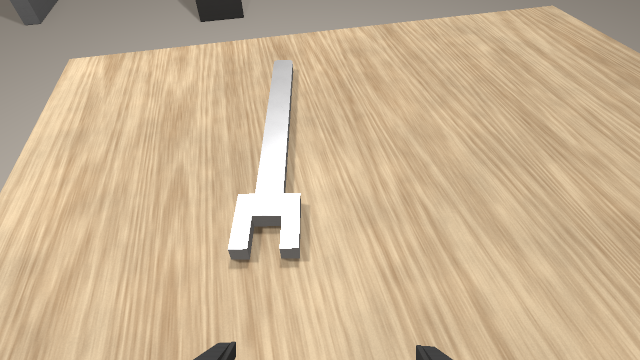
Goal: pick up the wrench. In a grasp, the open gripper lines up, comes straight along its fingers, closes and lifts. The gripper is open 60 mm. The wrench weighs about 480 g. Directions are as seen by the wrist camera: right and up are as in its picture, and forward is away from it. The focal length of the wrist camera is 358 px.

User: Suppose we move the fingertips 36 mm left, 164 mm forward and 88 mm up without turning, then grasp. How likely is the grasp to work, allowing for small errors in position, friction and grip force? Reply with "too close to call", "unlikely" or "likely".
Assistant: too close to call
